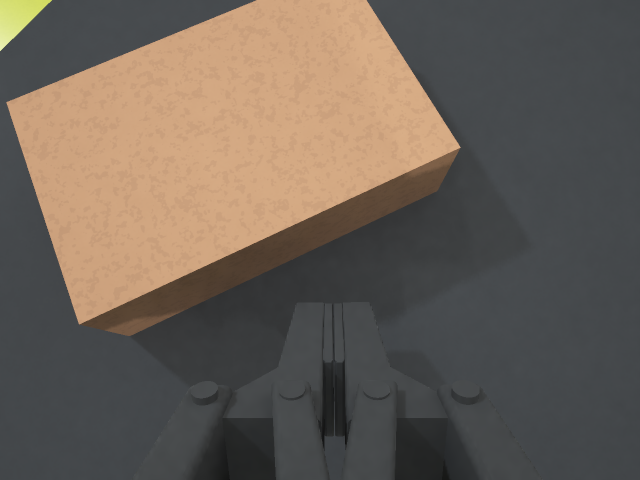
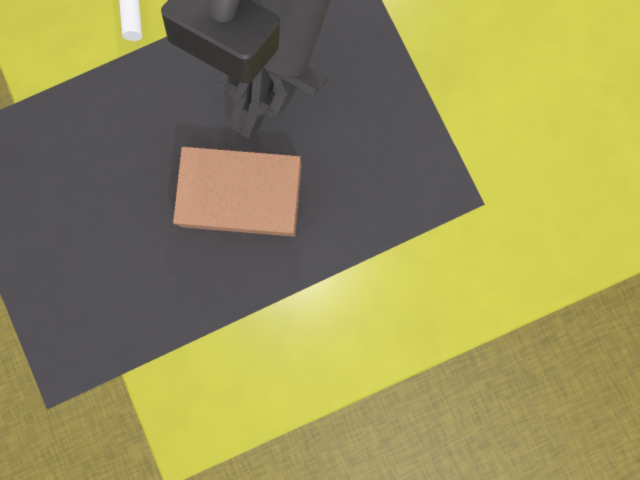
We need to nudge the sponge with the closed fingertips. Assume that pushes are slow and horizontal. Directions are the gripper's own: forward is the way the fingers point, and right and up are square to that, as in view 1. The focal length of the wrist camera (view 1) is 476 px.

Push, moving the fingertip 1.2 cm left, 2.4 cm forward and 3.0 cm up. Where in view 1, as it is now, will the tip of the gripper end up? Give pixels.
[289, 196]

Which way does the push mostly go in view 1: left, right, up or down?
up

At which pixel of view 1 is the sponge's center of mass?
[237, 149]

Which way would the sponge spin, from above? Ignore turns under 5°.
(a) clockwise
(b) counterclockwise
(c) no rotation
b
